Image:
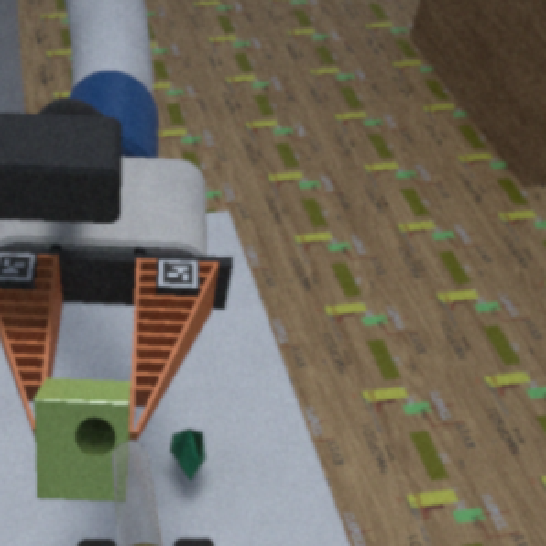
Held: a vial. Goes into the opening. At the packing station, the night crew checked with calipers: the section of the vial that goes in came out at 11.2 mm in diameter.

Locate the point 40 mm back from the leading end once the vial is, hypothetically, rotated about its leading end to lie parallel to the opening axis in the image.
x=126, y=507
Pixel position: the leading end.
x=130, y=456
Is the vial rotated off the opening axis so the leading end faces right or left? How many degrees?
left, 6°
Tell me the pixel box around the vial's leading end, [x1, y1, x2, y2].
[113, 441, 146, 471]
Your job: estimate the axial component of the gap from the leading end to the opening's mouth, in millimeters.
24.9 mm
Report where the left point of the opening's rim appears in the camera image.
x=75, y=433
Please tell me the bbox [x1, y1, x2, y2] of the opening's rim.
[75, 417, 115, 456]
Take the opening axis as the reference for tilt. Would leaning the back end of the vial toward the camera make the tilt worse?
No
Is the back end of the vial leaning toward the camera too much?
No
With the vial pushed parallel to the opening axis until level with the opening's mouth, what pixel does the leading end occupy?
x=131, y=432
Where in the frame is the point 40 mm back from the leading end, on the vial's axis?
x=138, y=527
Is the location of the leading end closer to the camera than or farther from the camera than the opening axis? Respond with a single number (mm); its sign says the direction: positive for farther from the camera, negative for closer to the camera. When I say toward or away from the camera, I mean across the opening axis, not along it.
-3.6
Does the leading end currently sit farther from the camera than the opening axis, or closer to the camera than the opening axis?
closer
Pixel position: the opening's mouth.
x=95, y=437
